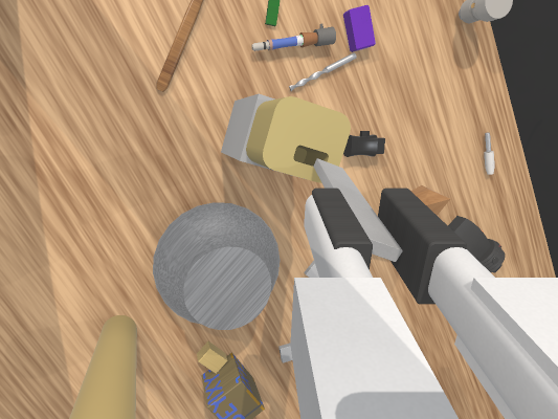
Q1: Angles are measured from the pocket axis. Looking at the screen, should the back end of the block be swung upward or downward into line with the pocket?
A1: upward

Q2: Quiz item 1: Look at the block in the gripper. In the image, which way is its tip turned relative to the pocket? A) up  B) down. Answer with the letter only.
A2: A

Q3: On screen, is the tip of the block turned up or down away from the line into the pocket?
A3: up

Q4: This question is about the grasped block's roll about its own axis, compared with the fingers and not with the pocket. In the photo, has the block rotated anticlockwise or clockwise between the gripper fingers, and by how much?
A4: It has rotated 21.0° clockwise between the fingers.

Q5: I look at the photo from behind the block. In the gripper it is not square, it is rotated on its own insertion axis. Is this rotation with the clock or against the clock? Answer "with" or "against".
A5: with

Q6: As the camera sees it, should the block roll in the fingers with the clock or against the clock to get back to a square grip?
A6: against the clock

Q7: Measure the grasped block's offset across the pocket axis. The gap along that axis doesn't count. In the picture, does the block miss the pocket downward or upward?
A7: It misses downward in the picture.

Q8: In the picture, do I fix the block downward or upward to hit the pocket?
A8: Fix it upward in the picture.

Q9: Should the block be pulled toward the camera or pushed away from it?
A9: pulled

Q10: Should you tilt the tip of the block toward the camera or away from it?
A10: toward

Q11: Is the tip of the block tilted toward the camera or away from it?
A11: away
